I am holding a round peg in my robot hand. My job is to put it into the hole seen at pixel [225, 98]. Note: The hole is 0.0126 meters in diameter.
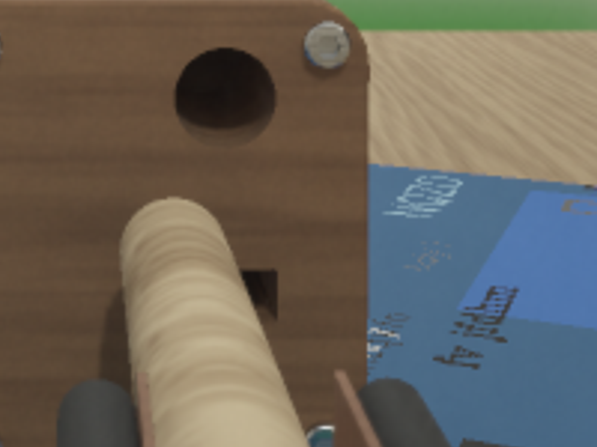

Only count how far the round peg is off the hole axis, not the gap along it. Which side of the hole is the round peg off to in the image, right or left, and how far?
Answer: Left, 7 mm

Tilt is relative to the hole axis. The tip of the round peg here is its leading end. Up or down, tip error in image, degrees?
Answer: Down 2.3°

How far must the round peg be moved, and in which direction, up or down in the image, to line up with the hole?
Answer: 16 mm up

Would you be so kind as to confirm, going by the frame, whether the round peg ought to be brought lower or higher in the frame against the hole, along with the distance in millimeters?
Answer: Higher, 16 mm

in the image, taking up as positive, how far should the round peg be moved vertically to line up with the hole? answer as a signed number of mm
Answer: +16 mm
